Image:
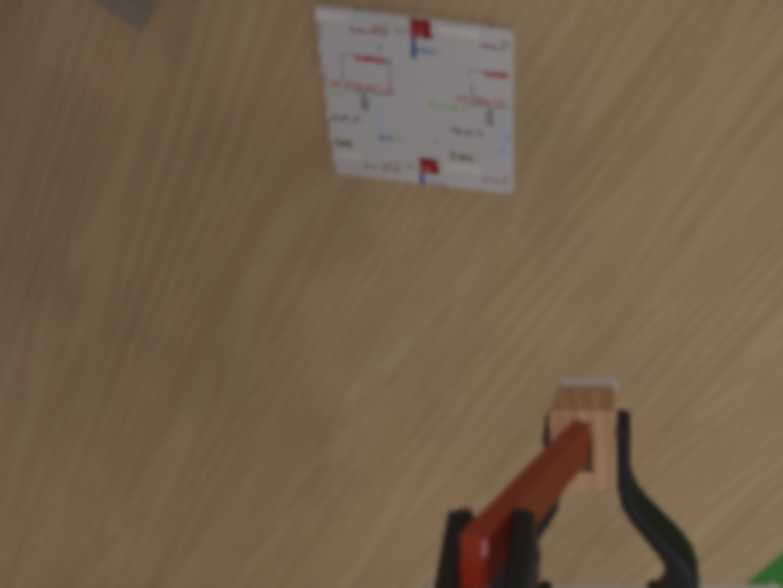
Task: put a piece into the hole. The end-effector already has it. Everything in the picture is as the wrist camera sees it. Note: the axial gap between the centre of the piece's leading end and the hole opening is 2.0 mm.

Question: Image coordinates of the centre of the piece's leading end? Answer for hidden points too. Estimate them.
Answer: (580,440)

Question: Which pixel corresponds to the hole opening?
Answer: (582,452)

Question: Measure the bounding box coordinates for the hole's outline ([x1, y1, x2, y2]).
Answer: [571, 432, 593, 472]

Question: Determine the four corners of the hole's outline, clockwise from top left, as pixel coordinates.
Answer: (571,432), (592,432), (593,472), (573,472)

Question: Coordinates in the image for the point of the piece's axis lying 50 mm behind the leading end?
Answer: (506,524)

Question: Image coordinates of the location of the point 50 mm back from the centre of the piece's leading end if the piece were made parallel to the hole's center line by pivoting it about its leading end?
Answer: (561,549)

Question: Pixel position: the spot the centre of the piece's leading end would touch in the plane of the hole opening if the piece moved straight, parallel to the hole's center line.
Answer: (581,436)

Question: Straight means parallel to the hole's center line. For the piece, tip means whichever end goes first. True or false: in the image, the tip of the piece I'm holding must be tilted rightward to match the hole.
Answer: False

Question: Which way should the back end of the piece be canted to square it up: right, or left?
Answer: It should be canted right.

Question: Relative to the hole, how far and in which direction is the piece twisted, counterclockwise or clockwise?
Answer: It's twisted 7° clockwise.

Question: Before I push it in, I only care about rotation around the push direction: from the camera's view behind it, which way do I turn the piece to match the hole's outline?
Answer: Counterclockwise

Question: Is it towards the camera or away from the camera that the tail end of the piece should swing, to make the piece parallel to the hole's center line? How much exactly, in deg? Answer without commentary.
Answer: Away, 3 degrees

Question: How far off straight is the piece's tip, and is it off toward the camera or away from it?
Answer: 3°, away from the camera

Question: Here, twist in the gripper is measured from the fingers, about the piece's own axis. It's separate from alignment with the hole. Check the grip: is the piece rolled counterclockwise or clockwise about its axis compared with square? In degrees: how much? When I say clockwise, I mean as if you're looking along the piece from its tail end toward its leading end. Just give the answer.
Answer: Clockwise, 8 degrees

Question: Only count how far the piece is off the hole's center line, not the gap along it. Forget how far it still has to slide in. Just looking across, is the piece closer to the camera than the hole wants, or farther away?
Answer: closer

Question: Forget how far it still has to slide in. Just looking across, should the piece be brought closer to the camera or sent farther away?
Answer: farther away

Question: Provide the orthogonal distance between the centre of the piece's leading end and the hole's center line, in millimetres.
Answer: 3.7 mm
